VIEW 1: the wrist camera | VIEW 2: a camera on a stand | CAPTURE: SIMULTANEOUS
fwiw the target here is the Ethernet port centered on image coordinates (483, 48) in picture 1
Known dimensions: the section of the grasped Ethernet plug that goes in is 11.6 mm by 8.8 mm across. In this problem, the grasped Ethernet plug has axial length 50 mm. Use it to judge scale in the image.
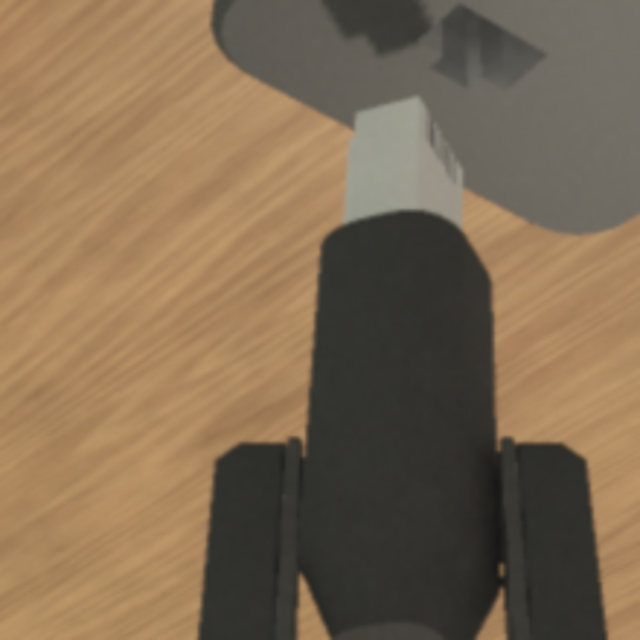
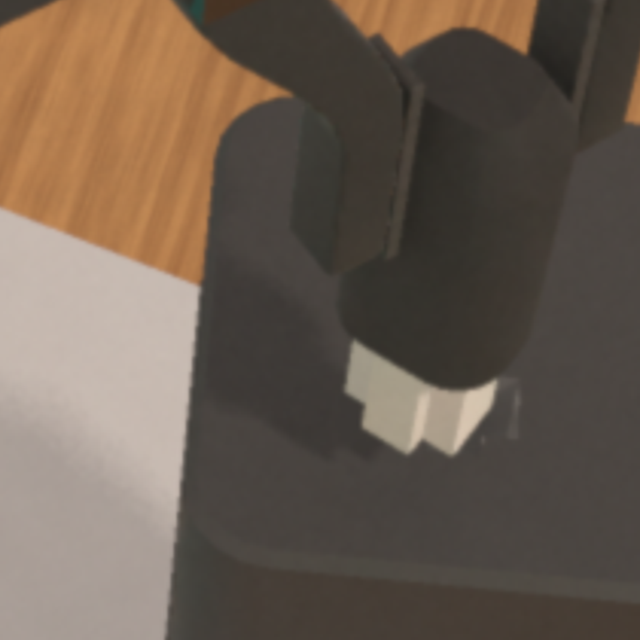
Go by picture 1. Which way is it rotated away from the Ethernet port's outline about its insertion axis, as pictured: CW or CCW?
CW

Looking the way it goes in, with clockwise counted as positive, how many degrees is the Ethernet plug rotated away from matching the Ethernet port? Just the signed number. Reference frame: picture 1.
+30

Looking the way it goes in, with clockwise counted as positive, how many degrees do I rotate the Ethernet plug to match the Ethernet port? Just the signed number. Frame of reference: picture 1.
-30

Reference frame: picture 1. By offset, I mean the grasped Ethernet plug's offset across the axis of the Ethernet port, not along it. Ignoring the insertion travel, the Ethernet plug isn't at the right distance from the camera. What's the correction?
Bring it closer to the camera.

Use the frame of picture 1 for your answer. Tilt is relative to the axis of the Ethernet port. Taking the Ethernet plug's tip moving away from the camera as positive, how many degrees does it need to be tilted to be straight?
2°

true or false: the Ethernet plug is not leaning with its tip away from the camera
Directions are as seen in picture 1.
true

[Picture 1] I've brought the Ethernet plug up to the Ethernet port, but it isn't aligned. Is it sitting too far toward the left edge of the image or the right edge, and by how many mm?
The left edge, 7.7 mm

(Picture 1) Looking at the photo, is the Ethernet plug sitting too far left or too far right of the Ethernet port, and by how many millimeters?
Too far left, 7.7 mm

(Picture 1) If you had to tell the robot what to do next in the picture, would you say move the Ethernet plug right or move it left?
I'd say move it right.
